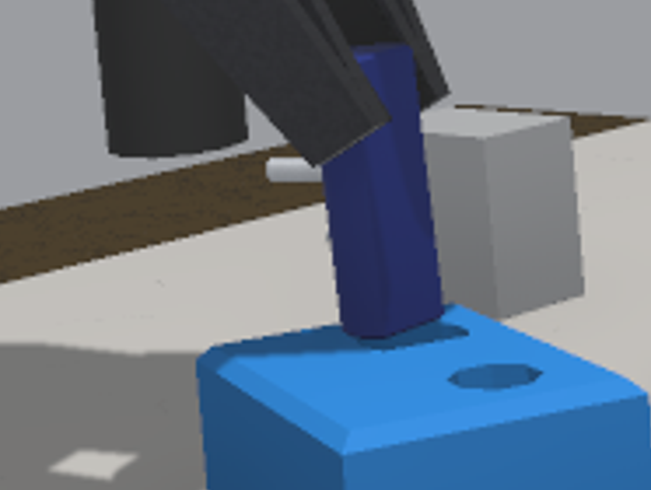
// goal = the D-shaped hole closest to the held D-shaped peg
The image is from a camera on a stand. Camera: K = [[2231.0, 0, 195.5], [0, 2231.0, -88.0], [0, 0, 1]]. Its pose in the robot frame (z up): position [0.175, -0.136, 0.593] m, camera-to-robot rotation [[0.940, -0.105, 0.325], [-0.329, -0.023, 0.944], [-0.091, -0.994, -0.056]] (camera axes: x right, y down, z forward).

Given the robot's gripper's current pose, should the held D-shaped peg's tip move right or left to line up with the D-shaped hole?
right

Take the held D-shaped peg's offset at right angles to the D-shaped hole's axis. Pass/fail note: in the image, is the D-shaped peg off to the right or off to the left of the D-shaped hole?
Off to the left

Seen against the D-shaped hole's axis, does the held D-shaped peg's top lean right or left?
left

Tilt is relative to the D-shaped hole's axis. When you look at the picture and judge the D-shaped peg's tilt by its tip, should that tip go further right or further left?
The tip should go further left.

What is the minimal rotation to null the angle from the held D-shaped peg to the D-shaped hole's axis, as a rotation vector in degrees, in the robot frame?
[1, 2, 0]

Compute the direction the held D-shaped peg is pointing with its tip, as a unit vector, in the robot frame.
[0.03, -0.02, -1.00]

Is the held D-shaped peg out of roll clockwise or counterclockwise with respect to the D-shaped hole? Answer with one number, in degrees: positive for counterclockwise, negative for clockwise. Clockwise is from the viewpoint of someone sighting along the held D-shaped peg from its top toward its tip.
22.6

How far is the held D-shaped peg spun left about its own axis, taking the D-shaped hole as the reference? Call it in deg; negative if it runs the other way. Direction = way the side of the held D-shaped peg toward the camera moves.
-22.6

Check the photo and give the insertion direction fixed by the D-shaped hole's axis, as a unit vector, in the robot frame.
[0.00, 0.00, -1.00]

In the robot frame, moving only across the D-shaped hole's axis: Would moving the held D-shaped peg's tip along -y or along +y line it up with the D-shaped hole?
-y

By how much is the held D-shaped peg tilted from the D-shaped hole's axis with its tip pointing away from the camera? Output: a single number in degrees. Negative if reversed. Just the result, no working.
-0.3

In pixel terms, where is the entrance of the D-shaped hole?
x=413, y=336

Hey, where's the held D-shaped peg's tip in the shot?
x=394, y=326

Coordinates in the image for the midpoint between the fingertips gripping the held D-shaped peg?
x=383, y=129

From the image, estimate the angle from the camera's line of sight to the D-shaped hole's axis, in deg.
75.6°

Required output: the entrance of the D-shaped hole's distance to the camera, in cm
29.8 cm

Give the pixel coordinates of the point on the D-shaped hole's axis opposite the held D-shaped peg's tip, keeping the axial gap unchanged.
x=412, y=334

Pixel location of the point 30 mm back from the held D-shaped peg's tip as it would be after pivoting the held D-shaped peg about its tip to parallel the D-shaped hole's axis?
x=374, y=103

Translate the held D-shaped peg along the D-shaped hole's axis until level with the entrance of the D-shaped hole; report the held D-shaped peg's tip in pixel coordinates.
x=394, y=329

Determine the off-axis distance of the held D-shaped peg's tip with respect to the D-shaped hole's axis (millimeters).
5.2 mm
